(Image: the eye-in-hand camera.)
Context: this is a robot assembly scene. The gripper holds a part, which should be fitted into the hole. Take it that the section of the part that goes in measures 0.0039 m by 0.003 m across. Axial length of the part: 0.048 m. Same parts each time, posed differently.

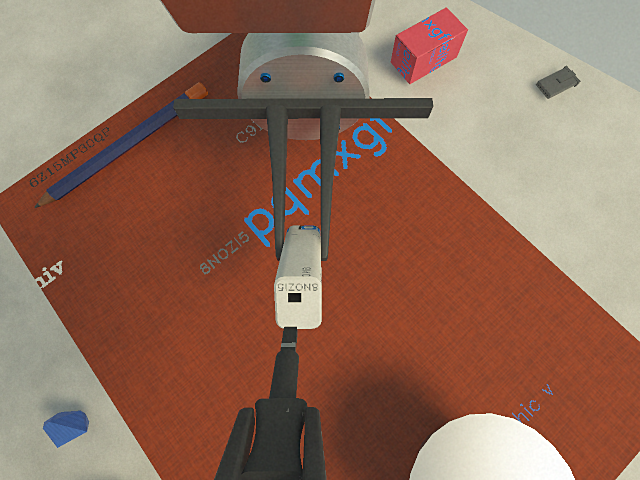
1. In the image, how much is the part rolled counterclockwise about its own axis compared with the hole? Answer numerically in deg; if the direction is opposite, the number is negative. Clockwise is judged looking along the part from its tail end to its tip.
0.0

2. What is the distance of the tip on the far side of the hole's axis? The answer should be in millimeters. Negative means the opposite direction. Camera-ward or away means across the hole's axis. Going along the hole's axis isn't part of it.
0.0

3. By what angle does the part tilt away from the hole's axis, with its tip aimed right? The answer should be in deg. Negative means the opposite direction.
0.0

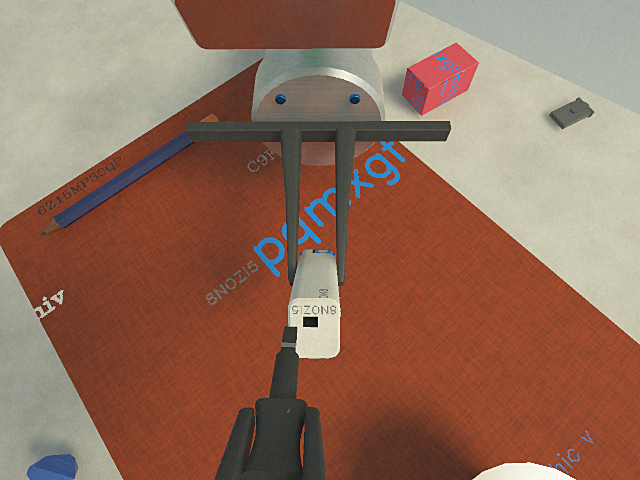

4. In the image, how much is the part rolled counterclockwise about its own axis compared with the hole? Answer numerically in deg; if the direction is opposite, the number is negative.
-2.8

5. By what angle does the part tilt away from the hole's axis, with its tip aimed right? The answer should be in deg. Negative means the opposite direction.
-1.8

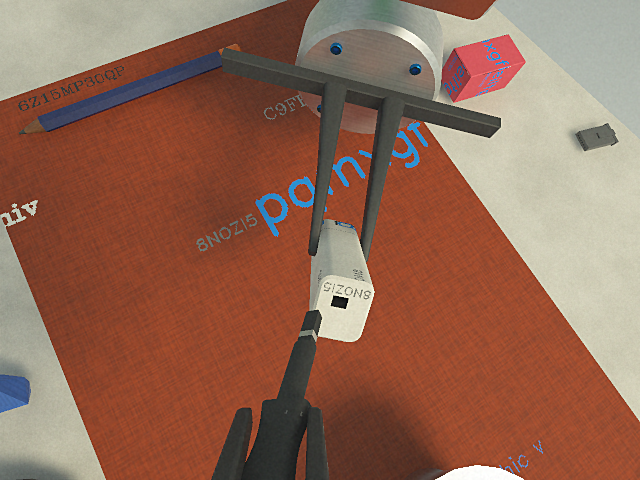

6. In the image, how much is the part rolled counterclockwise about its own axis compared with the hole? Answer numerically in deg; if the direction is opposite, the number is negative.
33.0

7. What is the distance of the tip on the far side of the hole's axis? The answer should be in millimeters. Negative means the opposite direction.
2.4

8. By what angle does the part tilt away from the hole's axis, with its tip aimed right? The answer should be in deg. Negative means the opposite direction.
11.5

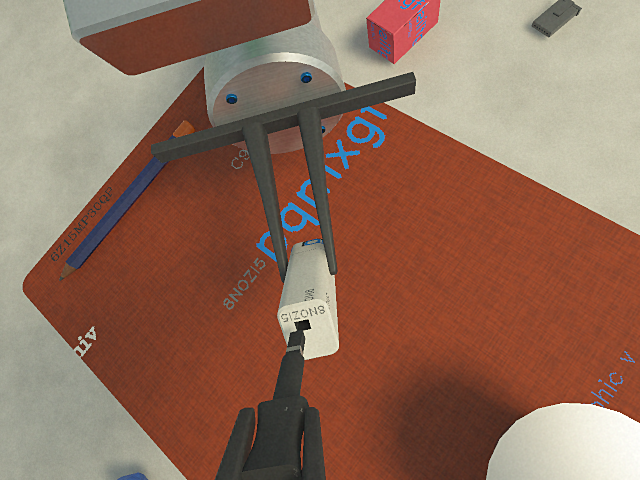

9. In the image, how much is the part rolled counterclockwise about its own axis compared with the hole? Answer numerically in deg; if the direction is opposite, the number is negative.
0.0

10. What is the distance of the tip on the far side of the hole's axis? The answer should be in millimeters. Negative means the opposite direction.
-0.3

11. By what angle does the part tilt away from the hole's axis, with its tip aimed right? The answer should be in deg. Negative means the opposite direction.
2.4

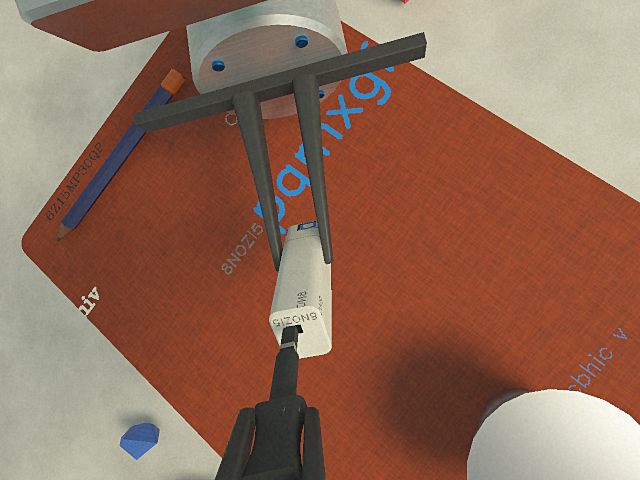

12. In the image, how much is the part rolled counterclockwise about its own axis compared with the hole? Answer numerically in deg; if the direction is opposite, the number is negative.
1.4

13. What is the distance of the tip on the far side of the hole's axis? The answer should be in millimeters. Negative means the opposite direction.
-3.1

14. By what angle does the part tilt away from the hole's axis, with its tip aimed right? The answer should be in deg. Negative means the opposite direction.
-0.3

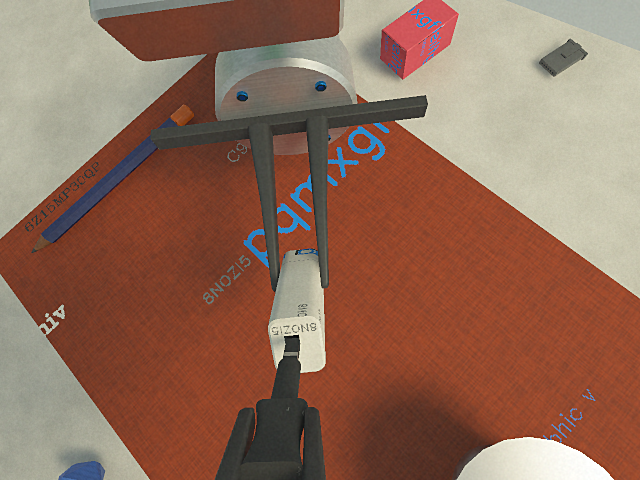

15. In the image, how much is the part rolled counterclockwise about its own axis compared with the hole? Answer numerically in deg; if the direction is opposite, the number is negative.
-4.1

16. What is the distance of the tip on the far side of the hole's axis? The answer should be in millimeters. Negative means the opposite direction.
-1.8

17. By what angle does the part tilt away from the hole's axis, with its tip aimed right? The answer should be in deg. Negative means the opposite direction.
1.8

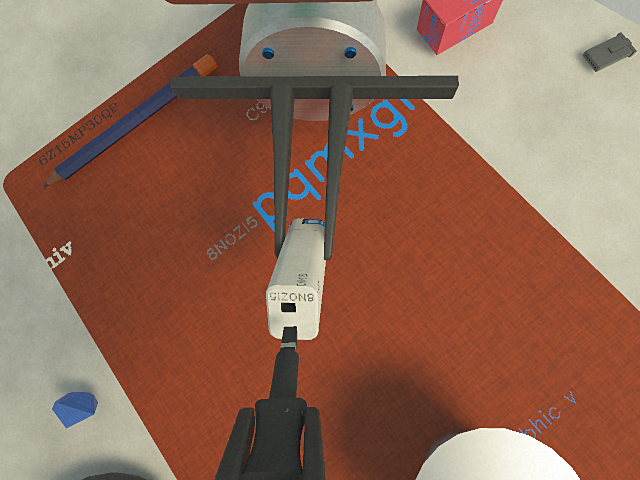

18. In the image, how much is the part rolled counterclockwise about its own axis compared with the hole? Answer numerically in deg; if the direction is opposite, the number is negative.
2.8

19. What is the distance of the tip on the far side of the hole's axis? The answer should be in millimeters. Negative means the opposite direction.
1.7

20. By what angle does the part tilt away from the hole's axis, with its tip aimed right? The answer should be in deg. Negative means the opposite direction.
-2.9

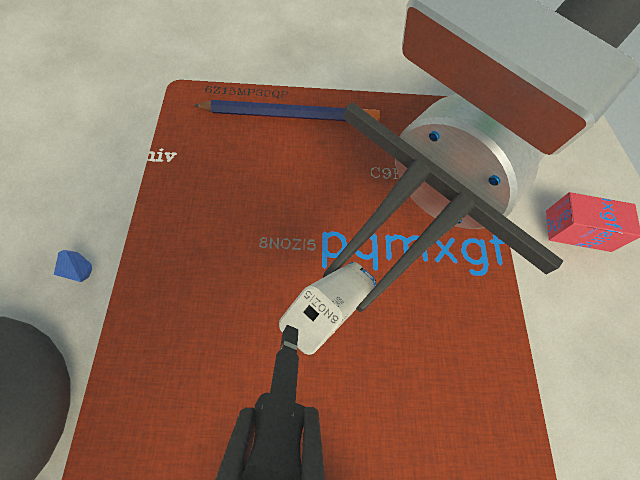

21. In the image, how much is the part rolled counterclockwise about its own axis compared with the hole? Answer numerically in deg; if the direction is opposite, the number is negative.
9.4

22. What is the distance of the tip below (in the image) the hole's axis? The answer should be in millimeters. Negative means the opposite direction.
1.3

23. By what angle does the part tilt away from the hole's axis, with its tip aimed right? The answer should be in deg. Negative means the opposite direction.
-19.4
